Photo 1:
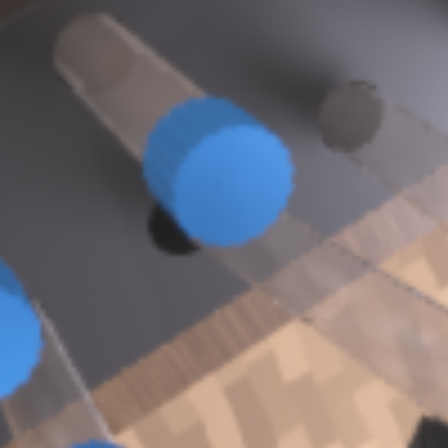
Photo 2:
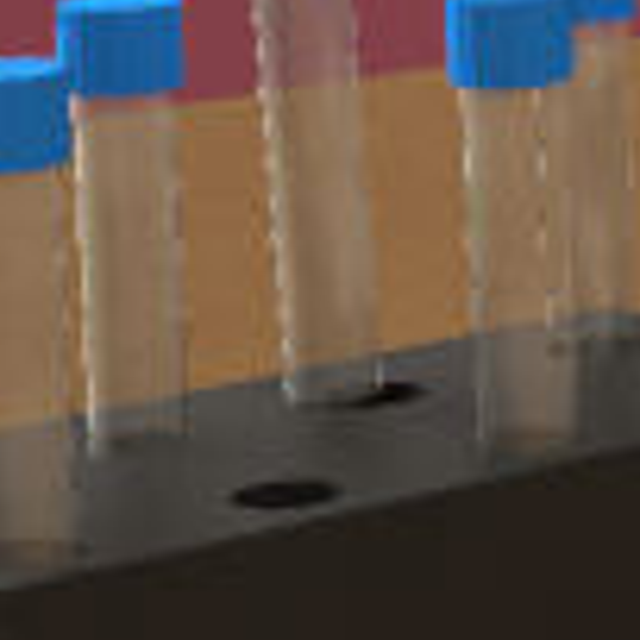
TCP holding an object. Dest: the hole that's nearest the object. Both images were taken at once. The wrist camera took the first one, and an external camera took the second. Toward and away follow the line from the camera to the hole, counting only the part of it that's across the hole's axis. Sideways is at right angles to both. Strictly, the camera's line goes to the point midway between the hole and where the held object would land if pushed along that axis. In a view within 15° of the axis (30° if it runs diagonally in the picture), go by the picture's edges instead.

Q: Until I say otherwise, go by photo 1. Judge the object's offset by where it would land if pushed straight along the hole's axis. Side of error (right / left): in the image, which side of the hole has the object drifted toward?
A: Right

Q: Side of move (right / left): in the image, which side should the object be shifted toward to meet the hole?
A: Left

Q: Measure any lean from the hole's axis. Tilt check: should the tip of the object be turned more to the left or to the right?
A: right

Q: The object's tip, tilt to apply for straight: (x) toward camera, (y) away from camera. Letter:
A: x

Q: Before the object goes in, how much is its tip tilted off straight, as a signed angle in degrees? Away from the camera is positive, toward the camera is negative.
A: +4°
